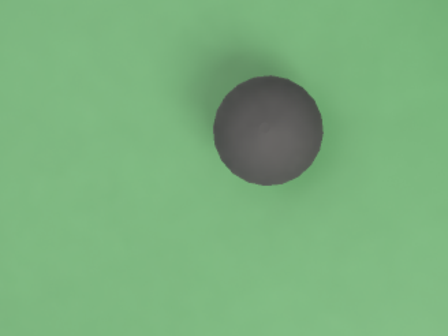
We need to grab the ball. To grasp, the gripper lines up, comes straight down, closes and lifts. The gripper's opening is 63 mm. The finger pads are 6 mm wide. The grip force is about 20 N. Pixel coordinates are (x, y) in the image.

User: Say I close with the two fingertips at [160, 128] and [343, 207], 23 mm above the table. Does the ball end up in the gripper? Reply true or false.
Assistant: false
